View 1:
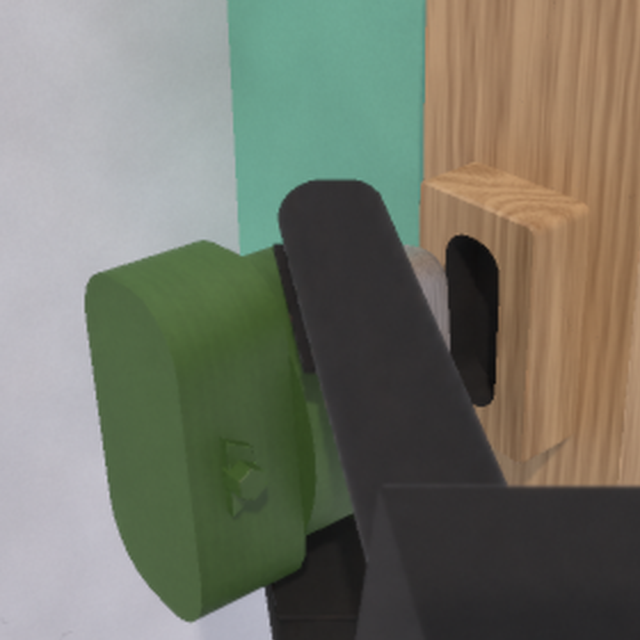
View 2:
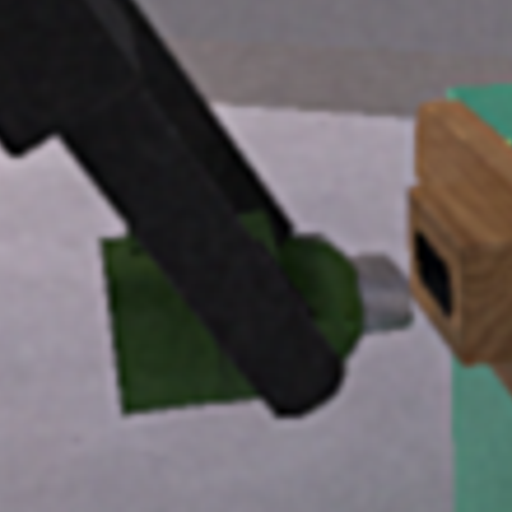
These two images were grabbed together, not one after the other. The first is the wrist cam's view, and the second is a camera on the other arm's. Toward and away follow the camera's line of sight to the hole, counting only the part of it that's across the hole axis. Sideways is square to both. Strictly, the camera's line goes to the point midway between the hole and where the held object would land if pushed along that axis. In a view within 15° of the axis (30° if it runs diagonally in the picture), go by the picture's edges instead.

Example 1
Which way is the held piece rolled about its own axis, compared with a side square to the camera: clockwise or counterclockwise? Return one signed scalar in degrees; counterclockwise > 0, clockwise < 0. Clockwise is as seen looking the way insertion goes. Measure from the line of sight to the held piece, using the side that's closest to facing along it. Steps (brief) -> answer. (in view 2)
Across its tip, its midline runs from (395, 263) to (399, 314)
Square to the camera, that would run from (394, 263) to (401, 315)
So it's rolled about 13° clockwise
Final answer: -13
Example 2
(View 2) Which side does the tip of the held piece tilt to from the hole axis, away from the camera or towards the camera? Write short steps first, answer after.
If it were straight, the held piece would be seen about 79° from end-on
It's seen about 80° from end-on
Its back end leans 80 - 79 = 1° away from the camera, so its tip points towards the camera
Final answer: Towards
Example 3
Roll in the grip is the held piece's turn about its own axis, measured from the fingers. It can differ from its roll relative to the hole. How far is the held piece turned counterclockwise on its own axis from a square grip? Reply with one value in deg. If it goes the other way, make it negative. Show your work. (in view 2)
Across its tip, its midline runs from (395, 263) to (399, 314)
Square in the fingers, that would run from (397, 265) to (398, 312)
So it's rolled about 15° counterclockwise
Final answer: 15
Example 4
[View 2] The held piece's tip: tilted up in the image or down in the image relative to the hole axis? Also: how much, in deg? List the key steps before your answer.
Tip at (397, 289)
30 mm back along its center line: (210, 311)
If it were straight, that would be at (210, 307)
The difference has a component of 3.8 px down in the image
At about 6.39 px/mm, that's 3.8 / 6.39 = 0.6 mm
Its back end leans asin(0.6 / 30) = 1° that way, so its tip points up in the image
Final answer: 1 degree up
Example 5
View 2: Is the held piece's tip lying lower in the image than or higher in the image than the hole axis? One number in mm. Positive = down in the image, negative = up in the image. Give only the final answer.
2.1
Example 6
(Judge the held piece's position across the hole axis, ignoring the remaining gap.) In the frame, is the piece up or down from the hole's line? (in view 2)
It's down from the line in the frame.
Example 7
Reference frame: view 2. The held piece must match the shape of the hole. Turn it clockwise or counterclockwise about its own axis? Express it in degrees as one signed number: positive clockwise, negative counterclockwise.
7
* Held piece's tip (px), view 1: (427, 330)
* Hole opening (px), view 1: (470, 322)
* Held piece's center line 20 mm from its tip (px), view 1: (311, 377)
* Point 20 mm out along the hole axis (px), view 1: (360, 373)
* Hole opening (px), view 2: (433, 273)
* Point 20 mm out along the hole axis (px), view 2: (310, 284)
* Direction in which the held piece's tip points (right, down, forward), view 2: [0.97, -0.12, 0.23]
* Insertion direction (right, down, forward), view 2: [0.96, -0.10, 0.26]
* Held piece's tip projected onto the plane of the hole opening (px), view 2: (433, 285)
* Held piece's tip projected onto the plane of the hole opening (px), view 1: (458, 316)
